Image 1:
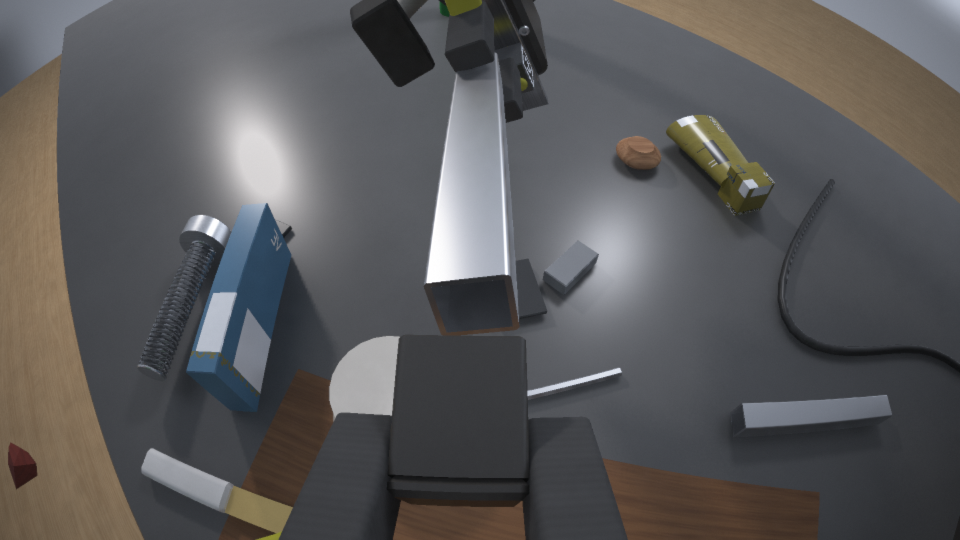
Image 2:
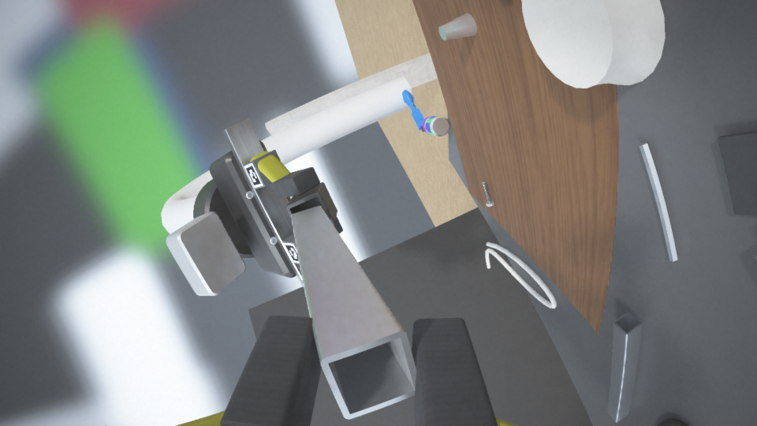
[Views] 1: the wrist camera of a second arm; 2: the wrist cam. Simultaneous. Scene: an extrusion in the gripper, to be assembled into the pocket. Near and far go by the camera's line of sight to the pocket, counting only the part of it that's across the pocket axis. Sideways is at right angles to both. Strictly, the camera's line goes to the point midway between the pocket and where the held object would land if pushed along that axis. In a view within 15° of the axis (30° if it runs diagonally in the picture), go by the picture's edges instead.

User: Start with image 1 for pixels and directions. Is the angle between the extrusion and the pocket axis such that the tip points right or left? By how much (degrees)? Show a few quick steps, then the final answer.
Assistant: Tip at [473, 307]
50 mm back along its center line: [477, 161]
If it were straight, that would be at [477, 123]
The difference has a component of 1.4 px right
At about 3.99 px/mm, that's 1.4 / 3.99 = 0.4 mm
Its rear end leans asin(0.4 / 50) = 0° that way
Answer: 0 degrees
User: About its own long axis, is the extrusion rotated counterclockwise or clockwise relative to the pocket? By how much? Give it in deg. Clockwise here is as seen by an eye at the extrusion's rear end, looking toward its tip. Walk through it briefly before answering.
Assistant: Across its tip, its midline runs from [432, 311] to [515, 303]
Matched to the pocket, that would run from [431, 307] to [515, 308]
So it's rolled about 9° clockwise
Answer: clockwise, 9 degrees
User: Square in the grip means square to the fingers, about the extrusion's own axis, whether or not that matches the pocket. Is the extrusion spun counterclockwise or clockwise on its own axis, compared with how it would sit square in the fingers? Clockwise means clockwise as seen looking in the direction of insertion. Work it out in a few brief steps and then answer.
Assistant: Across its tip, its midline runs from [432, 311] to [515, 303]
Square in the fingers, that would run from [436, 318] to [513, 296]
So it's rolled about 15° counterclockwise
Answer: counterclockwise
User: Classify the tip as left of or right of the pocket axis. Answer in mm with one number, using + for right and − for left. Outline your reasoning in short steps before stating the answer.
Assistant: Tip at [473, 307], pocket at [463, 358]
Gap along the axis ≈ 9.9 mm
Pushed straight in, it lands at [472, 359]
Its miss has a component of 8.7 px right
Scale that way ≈ 5.99 px/mm
Offset = 8.7 / 5.99 = 1.5 mm
Answer: 1.5
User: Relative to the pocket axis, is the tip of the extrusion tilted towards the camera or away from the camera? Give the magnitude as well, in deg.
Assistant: towards, 13 degrees
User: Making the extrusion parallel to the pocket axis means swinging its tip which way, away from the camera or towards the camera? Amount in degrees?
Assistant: away, 13 degrees
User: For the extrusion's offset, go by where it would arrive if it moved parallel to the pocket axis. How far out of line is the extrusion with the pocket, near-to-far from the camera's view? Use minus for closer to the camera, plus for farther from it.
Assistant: +0.7 mm
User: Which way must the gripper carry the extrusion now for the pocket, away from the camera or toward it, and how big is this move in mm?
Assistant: Toward the camera, 0.7 mm.
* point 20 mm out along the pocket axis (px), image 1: [467, 257]
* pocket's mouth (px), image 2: [310, 216]
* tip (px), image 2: [310, 224]
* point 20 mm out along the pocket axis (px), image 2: [304, 230]
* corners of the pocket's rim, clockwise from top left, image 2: [289, 208], [317, 196], [331, 224], [303, 236]
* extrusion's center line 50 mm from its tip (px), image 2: [323, 258]
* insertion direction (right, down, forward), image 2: [-0.05, -0.29, 0.95]
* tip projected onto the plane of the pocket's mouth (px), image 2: [312, 218]
